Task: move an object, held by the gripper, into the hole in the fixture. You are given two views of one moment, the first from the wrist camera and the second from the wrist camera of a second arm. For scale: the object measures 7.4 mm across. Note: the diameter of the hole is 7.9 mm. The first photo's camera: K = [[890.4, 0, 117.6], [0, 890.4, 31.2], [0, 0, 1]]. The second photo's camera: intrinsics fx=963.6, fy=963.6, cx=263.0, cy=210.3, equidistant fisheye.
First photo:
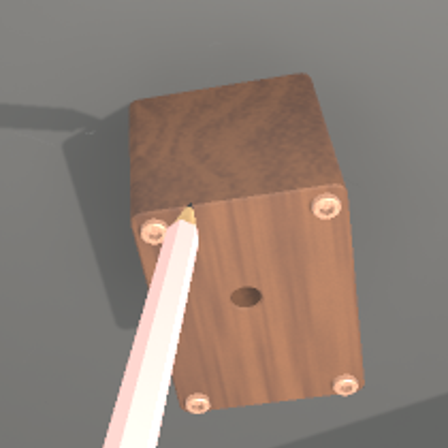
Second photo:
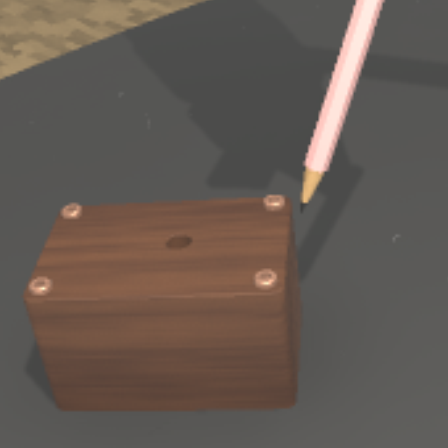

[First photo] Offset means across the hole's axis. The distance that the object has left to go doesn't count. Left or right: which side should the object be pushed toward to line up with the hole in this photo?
right
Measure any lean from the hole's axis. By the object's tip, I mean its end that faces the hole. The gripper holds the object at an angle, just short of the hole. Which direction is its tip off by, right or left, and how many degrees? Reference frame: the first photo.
Right, 7 degrees
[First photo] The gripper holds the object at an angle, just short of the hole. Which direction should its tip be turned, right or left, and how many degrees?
Left, 7 degrees
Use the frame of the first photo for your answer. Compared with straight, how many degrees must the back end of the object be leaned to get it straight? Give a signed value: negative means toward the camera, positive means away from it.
+20°
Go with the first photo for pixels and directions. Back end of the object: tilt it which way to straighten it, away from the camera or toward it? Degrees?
Away from the camera, 20°
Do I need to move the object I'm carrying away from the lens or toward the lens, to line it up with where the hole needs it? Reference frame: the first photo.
I need to move it away from the lens.
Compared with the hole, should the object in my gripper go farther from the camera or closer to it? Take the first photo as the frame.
It should go farther from the camera.
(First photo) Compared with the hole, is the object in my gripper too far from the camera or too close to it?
It's too close to the camera.
